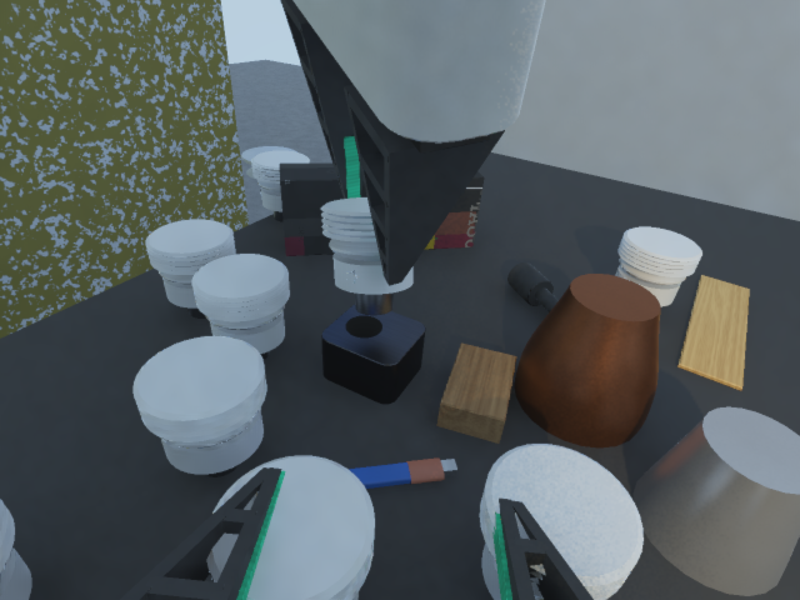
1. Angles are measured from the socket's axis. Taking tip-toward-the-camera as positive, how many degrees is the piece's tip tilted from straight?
14 degrees

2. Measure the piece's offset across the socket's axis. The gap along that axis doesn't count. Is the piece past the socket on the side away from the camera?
No

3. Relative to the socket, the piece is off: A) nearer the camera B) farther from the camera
A

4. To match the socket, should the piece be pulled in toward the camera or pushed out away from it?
Pushed out

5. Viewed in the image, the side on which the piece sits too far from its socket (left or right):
Right

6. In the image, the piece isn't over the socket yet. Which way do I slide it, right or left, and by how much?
Left, 5 mm

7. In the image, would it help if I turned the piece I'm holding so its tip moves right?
No
